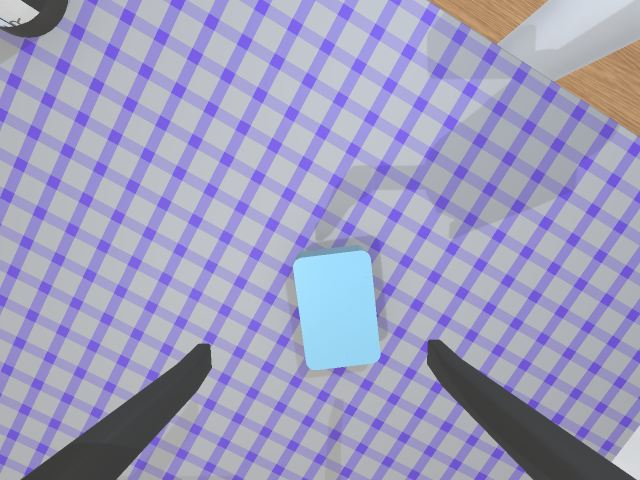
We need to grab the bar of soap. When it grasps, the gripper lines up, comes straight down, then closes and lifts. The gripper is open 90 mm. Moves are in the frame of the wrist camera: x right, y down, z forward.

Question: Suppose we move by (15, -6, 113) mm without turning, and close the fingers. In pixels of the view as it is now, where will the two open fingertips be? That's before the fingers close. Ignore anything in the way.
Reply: (281, 294) and (397, 292)

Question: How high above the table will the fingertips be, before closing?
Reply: 11 mm

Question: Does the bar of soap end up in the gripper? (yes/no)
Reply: yes
